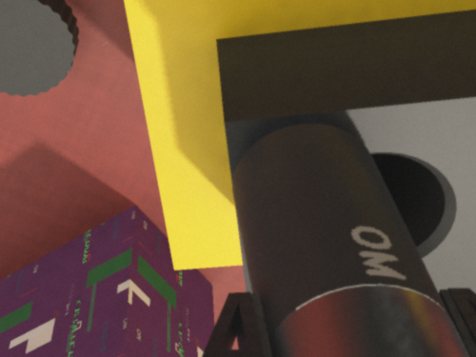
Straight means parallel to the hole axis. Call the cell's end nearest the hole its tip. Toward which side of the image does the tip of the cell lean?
Left

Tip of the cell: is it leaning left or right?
Left.

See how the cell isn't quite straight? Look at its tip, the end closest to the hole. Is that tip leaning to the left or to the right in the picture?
Left

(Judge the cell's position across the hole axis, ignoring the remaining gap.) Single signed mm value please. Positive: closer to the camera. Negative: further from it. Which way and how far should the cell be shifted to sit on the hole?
-18

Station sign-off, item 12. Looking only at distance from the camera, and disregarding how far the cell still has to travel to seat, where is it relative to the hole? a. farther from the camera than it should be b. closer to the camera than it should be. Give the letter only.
b

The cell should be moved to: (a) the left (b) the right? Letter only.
b
